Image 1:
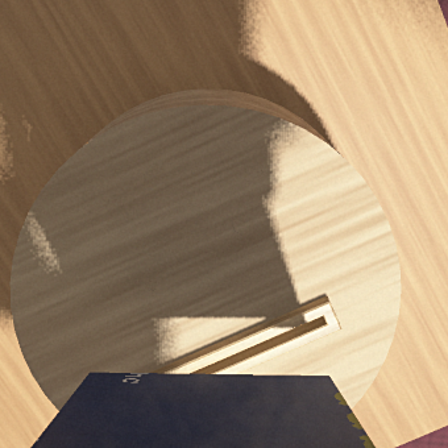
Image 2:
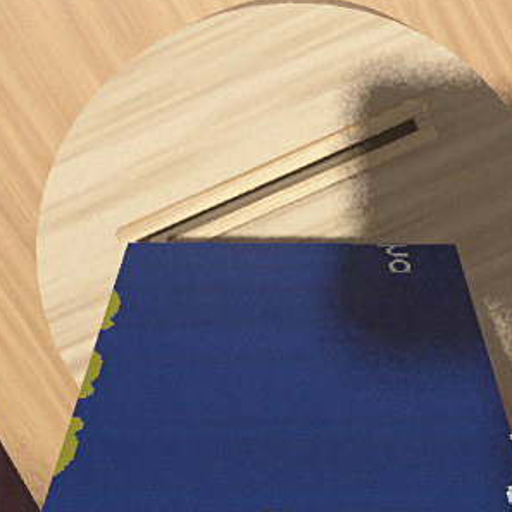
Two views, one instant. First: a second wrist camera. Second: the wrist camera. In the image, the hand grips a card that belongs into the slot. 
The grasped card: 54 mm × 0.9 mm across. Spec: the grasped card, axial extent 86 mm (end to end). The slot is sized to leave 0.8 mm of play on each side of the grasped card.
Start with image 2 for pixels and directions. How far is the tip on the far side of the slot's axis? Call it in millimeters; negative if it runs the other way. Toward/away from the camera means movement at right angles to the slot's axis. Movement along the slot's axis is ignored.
6
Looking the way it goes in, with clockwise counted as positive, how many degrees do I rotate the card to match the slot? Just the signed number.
-26
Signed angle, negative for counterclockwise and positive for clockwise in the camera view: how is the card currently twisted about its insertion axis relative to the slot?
26°
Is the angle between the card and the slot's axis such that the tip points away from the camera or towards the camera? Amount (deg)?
17° towards
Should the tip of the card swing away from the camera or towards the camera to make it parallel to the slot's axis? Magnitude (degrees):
17° away
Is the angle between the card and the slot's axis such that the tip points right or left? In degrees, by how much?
2° left
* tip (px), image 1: [210, 375]
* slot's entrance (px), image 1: [223, 364]
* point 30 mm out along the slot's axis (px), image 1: [226, 446]
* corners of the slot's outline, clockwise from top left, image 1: [121, 403], [323, 316], [327, 324], [125, 411]
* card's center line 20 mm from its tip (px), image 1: [208, 405]
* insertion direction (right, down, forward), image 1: [-0.04, -0.17, 0.99]
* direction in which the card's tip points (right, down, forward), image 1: [-0.03, 0.12, 0.99]
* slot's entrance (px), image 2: [276, 186]
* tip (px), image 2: [293, 244]
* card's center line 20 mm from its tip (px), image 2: [293, 330]
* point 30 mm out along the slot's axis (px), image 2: [268, 243]
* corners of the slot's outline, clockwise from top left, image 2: [135, 241], [413, 118], [418, 130], [141, 253]
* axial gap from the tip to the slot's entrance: 14 mm
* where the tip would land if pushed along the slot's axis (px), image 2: [295, 217]
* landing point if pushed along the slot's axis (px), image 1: [210, 342]
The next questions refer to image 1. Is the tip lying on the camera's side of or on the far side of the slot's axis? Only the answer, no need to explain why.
camera's side
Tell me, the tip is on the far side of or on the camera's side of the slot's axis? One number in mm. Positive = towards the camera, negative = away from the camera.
6
